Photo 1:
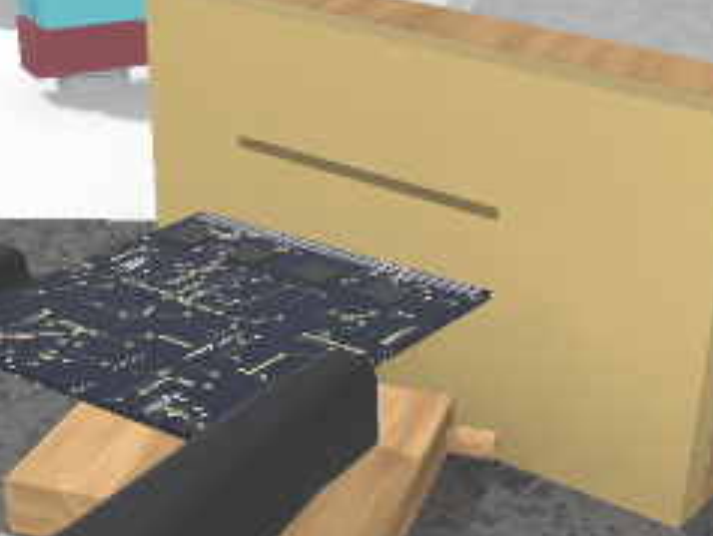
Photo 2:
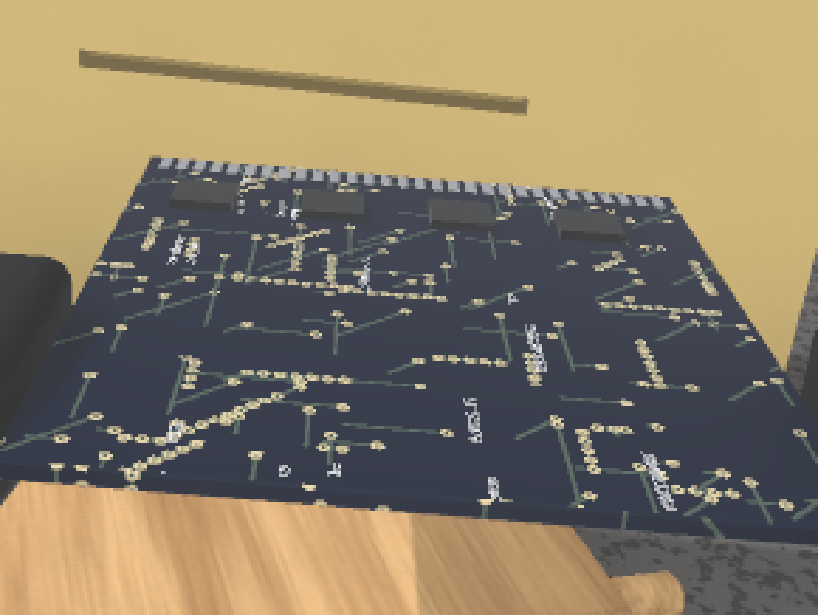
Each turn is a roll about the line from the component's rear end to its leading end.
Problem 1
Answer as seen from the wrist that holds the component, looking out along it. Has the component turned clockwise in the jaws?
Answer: yes

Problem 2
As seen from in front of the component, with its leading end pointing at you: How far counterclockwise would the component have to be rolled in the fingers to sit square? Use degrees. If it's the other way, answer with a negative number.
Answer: -1.8

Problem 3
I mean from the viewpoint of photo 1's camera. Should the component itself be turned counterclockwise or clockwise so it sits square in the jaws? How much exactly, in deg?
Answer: 1.8 degrees counterclockwise
